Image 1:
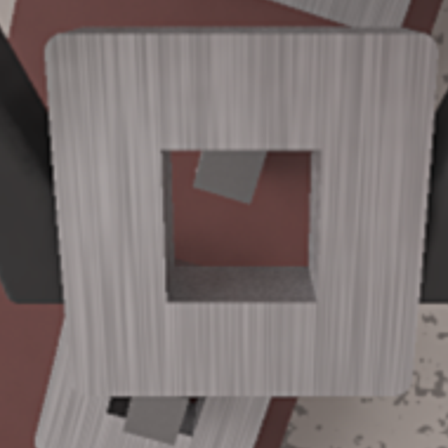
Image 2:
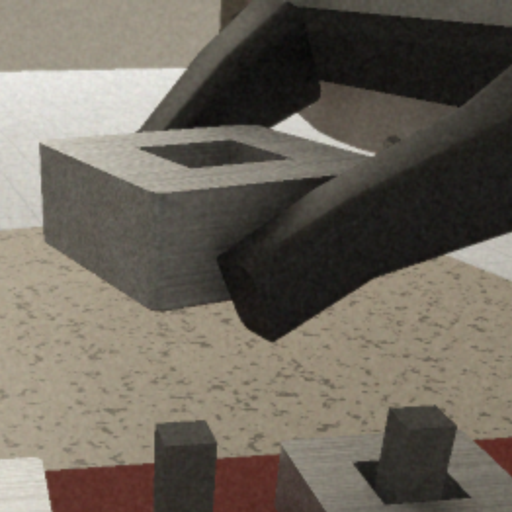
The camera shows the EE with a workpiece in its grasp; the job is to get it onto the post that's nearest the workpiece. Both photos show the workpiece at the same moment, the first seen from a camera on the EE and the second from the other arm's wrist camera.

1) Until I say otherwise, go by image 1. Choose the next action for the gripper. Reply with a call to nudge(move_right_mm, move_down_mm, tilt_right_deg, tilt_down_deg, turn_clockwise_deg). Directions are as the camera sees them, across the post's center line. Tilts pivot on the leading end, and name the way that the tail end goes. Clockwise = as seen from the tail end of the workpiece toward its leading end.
nudge(-1.7, 1.5, 0, 0, 17)
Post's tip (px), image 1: [230, 166]
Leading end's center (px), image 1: [241, 199]
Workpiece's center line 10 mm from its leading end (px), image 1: [241, 218]
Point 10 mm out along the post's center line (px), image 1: [229, 179]
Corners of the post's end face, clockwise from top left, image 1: [210, 128], [268, 146], [250, 204], [193, 186]
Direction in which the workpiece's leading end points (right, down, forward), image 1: [0.00, -0.40, 0.92]
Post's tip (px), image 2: [185, 432]
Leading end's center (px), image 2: [207, 257]
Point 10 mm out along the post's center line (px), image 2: [188, 379]
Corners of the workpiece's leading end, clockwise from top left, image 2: [40, 240], [246, 215], [391, 275], [153, 314]
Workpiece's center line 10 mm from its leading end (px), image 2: [210, 189]
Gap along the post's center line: 30.6 mm
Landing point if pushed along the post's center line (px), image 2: [197, 434]
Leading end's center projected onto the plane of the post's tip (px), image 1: [241, 156]
